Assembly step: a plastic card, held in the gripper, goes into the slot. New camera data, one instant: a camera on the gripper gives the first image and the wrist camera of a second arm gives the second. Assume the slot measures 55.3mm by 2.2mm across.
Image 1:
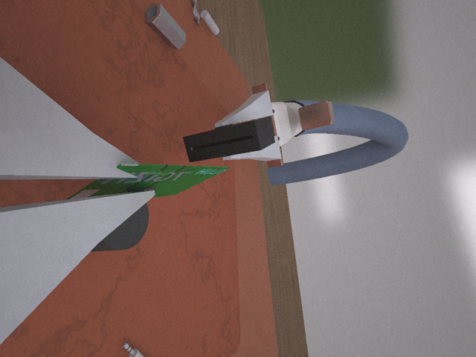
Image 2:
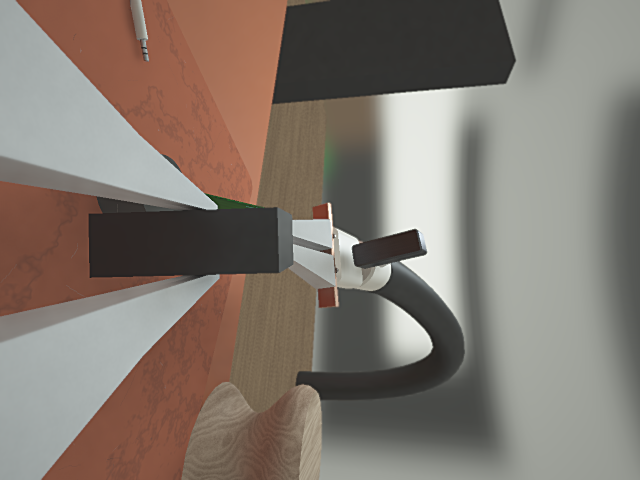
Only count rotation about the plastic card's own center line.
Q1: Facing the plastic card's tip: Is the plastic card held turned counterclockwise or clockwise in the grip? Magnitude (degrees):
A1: clockwise, 18.7°

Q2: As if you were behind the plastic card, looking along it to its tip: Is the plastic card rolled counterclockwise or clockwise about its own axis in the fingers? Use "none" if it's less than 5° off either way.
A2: counterclockwise

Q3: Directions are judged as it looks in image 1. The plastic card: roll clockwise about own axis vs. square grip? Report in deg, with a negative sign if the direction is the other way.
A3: -18.7

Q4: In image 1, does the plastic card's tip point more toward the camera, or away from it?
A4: away
